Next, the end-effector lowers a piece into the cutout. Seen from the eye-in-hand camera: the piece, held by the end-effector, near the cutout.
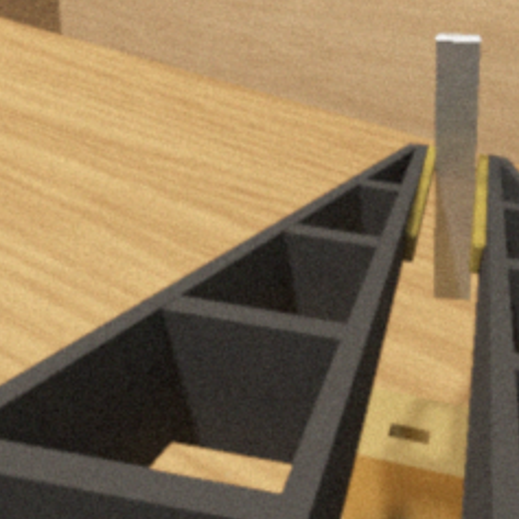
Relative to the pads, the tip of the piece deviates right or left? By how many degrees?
Right, 7°

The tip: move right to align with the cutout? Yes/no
No

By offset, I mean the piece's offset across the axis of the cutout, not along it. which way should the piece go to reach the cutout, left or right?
left

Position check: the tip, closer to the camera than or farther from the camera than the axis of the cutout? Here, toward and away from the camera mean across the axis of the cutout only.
Farther

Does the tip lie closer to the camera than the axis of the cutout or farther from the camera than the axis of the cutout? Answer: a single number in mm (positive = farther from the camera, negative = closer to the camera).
10.4

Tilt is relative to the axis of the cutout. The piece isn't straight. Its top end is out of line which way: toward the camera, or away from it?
toward

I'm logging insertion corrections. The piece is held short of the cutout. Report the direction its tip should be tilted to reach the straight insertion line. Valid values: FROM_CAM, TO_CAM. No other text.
TO_CAM

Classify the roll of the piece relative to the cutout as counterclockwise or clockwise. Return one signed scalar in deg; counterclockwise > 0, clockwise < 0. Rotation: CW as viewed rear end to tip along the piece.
2

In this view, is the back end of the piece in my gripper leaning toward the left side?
Yes

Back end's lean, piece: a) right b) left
b
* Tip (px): (452, 296)
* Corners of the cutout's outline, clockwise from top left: (391, 422), (430, 431), (428, 445), (387, 436)
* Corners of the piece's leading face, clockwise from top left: (436, 292), (468, 295), (468, 300), (435, 298)
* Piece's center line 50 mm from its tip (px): (458, 58)
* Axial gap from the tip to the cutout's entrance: 27.4 mm
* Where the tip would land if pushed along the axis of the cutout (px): (434, 400)
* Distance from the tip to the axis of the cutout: 11.2 mm
